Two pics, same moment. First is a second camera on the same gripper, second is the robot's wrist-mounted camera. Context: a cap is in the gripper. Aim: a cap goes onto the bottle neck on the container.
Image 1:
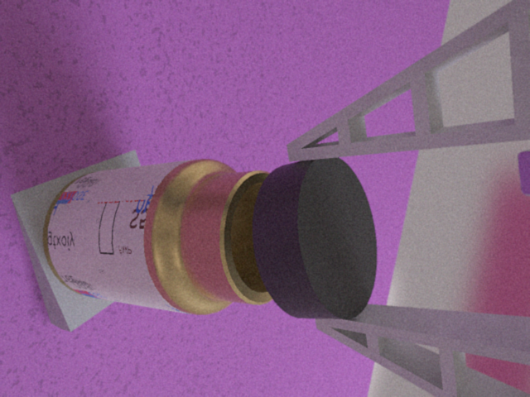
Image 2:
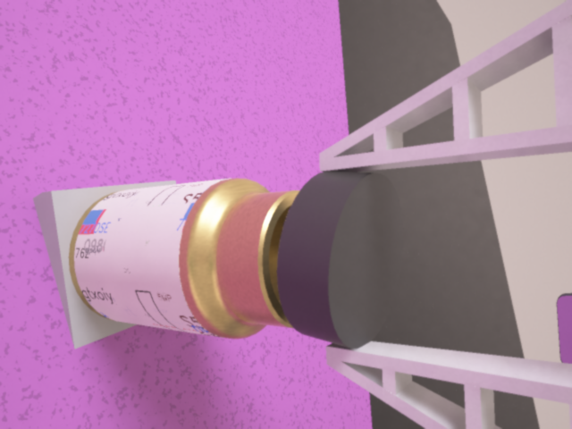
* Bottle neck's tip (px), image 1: (266, 236)
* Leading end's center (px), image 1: (300, 239)
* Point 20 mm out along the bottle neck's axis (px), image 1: (321, 237)
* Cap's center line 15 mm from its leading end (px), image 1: (342, 234)
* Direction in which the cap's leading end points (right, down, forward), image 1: [-0.79, 0.16, 0.59]
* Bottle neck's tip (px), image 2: (302, 258)
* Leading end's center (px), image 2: (324, 253)
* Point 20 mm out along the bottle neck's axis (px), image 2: (360, 259)
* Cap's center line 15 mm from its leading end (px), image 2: (371, 260)
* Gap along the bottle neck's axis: 10.3 mm
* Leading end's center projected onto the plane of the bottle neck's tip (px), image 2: (295, 252)
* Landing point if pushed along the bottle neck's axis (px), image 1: (273, 238)
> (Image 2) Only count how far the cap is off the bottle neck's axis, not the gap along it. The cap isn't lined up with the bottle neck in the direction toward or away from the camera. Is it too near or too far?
Too near
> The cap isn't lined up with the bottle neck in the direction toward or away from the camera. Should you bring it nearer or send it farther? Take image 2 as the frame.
Farther
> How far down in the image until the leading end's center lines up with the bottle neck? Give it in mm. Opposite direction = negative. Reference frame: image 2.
1.7
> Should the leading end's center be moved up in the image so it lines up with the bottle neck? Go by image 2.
No
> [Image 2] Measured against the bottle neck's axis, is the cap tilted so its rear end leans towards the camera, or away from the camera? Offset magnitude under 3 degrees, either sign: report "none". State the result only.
none
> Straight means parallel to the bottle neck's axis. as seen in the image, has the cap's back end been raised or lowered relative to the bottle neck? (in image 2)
it's been lowered.
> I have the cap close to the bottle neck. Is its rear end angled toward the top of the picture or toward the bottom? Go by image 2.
Bottom
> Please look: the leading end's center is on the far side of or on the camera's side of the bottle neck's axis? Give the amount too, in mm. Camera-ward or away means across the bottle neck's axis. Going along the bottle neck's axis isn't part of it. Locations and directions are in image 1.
Far side, 4.5 mm
